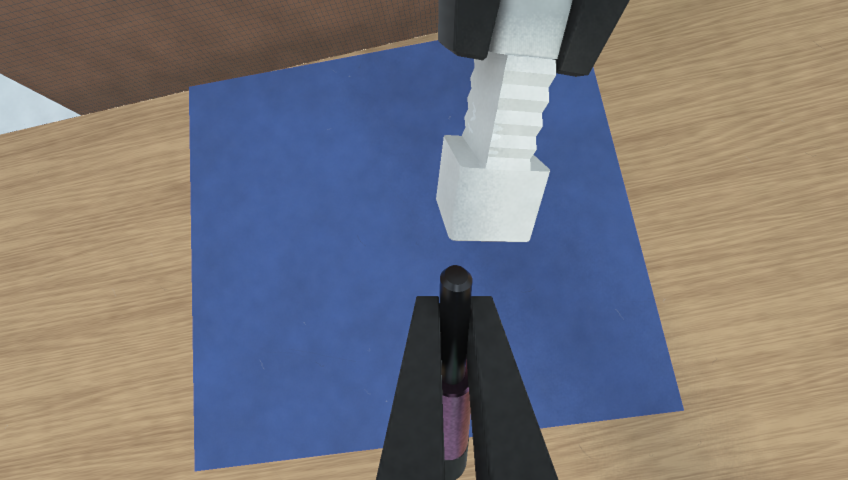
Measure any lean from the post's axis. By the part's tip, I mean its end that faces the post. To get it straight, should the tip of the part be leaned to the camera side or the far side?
Lean it 1.6° to the camera side.

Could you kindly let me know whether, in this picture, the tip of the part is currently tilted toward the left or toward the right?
The tip is tilted toward the left.

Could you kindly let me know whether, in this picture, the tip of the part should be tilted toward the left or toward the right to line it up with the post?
The tip should be tilted toward the right.

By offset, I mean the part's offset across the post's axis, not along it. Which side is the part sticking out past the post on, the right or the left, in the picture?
right

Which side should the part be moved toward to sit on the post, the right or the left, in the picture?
left

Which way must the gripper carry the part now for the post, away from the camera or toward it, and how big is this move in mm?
Toward the camera, 6.5 mm.

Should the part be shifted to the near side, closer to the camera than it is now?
Yes

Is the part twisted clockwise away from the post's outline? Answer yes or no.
No

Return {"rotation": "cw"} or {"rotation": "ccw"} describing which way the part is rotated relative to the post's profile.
{"rotation": "ccw"}
